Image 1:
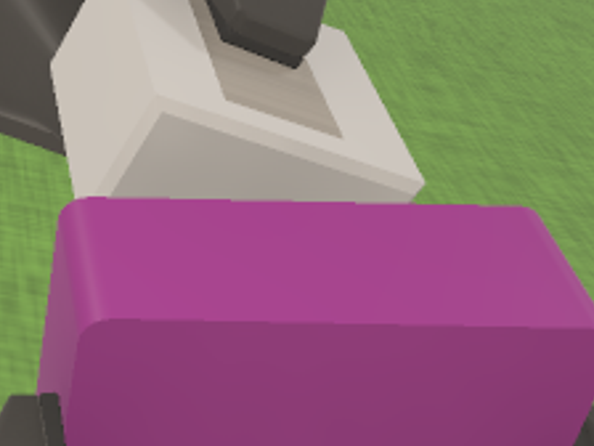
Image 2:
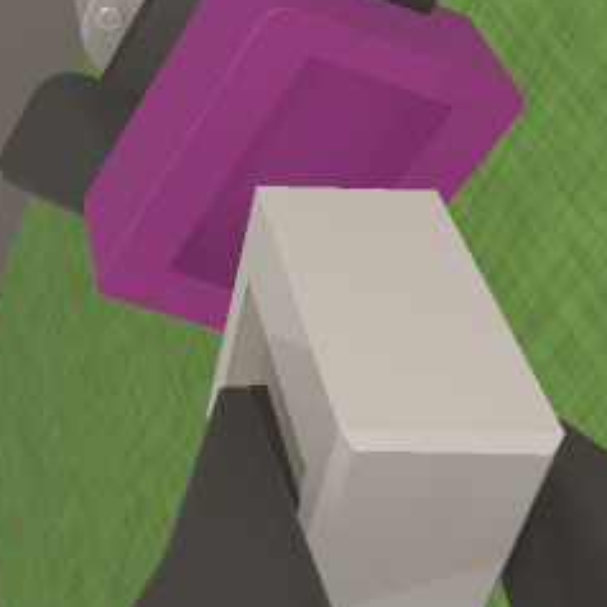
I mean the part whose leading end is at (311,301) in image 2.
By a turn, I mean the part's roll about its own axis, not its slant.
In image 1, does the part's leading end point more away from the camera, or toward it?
toward
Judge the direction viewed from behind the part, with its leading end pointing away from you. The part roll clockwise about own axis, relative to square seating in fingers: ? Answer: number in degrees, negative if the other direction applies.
2
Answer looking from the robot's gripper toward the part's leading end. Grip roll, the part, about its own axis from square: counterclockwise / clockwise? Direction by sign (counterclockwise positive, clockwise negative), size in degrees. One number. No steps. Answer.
-2
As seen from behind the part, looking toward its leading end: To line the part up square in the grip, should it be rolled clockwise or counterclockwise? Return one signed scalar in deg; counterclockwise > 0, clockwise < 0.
2
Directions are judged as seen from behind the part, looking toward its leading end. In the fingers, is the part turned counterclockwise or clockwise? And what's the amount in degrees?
clockwise, 2°
